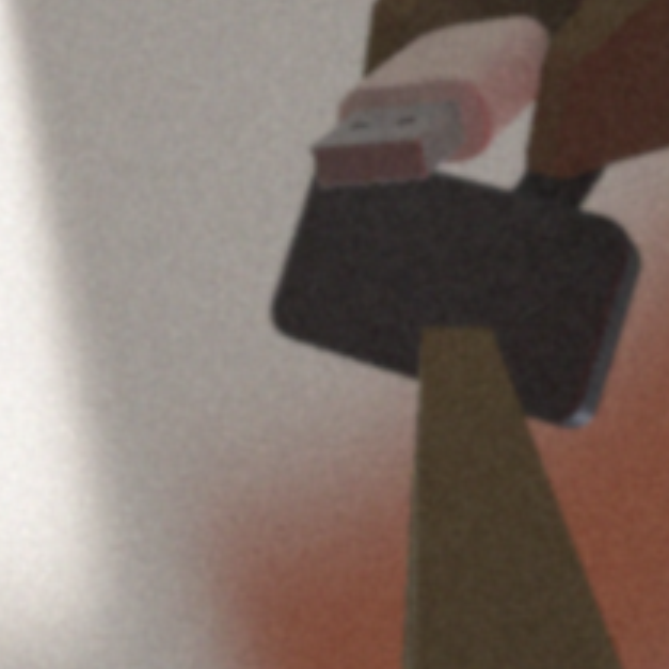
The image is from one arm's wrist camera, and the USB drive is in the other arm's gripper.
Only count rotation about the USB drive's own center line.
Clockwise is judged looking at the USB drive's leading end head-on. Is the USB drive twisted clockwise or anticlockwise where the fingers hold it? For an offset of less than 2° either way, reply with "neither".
Anticlockwise
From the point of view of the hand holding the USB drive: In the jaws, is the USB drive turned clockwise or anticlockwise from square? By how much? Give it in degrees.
Clockwise, 20°
